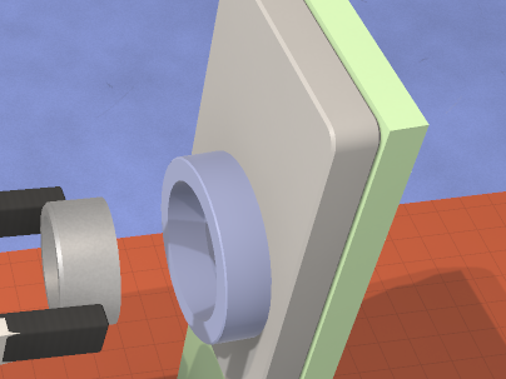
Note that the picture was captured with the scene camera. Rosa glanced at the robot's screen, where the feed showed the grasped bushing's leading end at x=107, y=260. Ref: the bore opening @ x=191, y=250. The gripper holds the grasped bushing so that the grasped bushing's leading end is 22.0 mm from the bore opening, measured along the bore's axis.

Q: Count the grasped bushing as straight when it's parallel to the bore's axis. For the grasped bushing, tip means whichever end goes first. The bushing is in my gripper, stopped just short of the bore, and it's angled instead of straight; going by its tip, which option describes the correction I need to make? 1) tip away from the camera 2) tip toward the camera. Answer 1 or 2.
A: 1
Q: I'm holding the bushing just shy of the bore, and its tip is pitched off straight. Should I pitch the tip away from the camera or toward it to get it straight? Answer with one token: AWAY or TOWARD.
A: AWAY
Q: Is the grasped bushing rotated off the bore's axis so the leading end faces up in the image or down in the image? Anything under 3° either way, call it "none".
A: Down
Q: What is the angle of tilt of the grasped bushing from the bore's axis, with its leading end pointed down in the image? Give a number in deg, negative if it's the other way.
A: 4
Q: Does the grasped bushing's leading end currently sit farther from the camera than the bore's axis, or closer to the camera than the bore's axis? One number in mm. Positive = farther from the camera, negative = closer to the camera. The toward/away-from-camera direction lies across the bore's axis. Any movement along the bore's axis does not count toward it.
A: -1.5
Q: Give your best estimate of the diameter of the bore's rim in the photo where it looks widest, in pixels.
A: 143 px
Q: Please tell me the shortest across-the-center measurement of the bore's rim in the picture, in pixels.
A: 42 px
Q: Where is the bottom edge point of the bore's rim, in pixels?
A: x=203, y=321
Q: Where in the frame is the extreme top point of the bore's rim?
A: x=178, y=180
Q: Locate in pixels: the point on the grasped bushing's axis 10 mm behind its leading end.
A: x=67, y=264
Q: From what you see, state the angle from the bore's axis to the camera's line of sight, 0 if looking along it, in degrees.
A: 73°
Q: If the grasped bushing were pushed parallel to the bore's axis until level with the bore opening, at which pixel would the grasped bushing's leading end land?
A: x=192, y=246
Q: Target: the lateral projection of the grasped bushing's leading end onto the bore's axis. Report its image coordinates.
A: x=106, y=264
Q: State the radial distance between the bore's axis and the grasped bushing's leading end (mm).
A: 1.8 mm
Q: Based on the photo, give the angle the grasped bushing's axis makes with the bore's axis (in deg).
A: 5°
